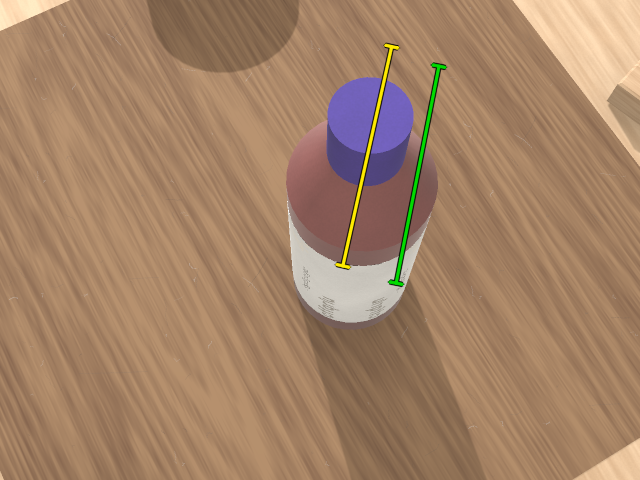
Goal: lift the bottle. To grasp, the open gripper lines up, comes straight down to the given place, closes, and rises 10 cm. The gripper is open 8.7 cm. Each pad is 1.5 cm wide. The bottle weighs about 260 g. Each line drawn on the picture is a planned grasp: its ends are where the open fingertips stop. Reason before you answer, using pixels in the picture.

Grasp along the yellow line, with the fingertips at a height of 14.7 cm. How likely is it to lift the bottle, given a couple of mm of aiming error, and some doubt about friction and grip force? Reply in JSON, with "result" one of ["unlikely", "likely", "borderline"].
Open fingertips: [342, 265] and [391, 46]
Way in: clear.
The fingers overlap it by 2.3 cm from their tips.
Width at the pads: 2.7 cm
Once gripped, the pads press on it head-on.
Weight: about 260 g
Center of mass: [356, 225], 0.1 cm horizontally from the middle of where it's gripped
The pads can hold that.
Answer: {"result": "likely"}
